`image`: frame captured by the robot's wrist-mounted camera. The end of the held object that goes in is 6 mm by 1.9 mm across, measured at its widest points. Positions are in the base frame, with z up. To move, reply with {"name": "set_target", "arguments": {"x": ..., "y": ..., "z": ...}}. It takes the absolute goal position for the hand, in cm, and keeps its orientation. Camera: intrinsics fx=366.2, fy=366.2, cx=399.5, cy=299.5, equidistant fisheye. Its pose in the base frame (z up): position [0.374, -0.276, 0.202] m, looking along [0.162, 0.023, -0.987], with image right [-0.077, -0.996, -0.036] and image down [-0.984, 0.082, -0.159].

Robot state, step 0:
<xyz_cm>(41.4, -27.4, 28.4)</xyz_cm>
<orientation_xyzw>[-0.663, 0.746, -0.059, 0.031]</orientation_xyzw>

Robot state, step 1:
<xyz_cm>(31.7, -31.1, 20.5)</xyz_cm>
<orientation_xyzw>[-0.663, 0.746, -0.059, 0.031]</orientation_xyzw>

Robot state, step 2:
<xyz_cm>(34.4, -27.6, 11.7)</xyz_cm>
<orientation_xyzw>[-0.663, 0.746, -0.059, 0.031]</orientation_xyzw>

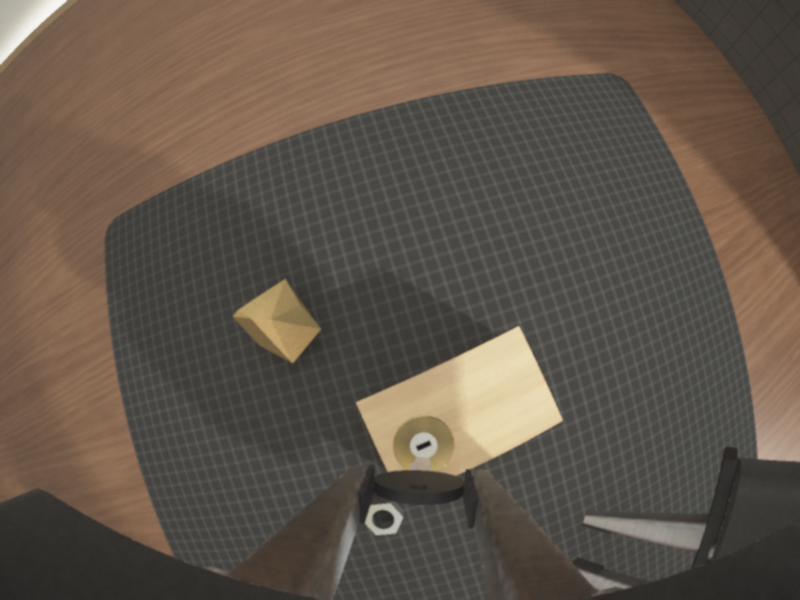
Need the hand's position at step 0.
(41.4, -27.4, 28.4)
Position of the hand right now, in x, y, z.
(34.4, -27.6, 11.7)
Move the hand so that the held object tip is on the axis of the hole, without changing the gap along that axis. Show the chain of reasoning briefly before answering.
Now at (34.4, -27.6, 11.7)
Move by (-0.3, -0.1, 0.0)
x: 34.4 - 0.3 = 34.1
y: -27.6 - 0.1 = -27.7
z: 11.7 + 0.0 = 11.7
So: {"name": "set_target", "arguments": {"x": 34.1, "y": -27.7, "z": 11.7}}
